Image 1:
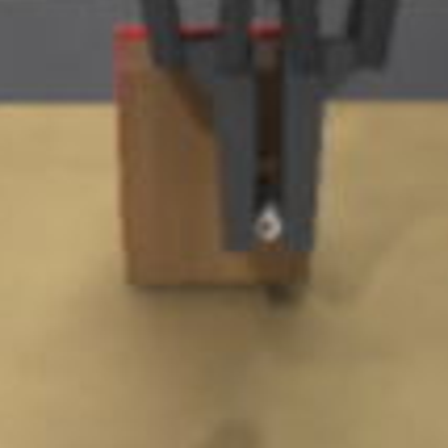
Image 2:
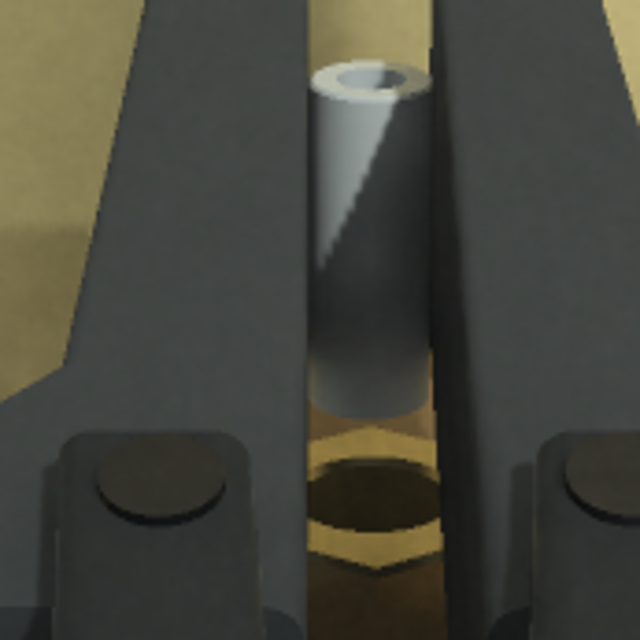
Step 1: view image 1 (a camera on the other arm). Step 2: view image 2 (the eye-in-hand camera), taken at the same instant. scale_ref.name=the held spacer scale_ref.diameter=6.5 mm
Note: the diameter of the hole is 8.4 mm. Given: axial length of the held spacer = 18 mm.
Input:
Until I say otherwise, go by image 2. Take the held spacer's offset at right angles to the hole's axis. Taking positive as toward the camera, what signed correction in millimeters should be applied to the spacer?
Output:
-1 mm
